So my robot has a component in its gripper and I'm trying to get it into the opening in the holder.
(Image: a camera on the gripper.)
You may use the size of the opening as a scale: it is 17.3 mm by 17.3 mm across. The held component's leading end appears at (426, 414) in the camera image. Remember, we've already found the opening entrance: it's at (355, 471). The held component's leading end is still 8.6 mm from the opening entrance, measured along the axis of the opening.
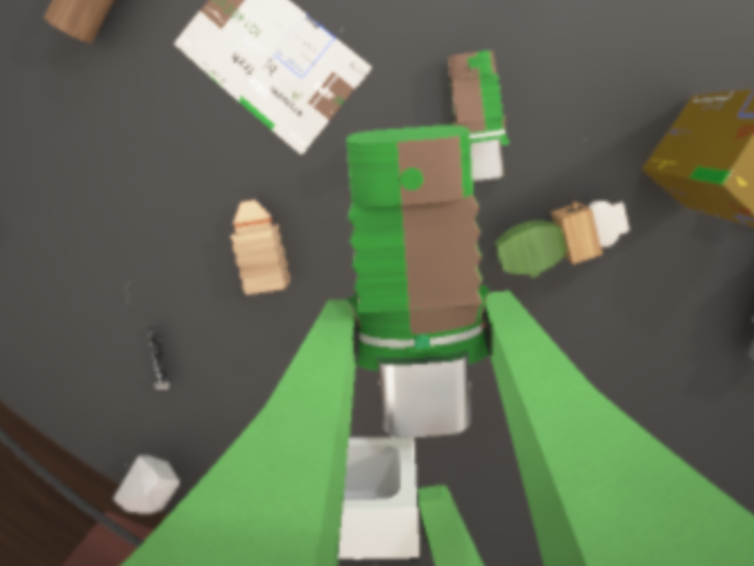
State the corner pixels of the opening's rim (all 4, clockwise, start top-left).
(316, 445), (399, 444), (400, 499), (306, 499)
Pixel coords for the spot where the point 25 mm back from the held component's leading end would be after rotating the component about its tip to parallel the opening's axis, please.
(422, 308)
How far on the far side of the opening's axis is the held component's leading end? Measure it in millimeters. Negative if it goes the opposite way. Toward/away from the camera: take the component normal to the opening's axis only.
7.2
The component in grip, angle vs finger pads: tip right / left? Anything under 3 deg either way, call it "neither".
neither
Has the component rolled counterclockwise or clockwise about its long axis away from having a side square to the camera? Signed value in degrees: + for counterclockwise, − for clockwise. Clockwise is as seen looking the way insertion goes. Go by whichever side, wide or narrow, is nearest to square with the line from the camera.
1
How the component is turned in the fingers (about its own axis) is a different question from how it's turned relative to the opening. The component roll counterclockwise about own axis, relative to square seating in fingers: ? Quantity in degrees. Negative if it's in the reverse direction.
0
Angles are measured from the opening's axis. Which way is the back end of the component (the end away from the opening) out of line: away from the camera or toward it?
Away from the camera
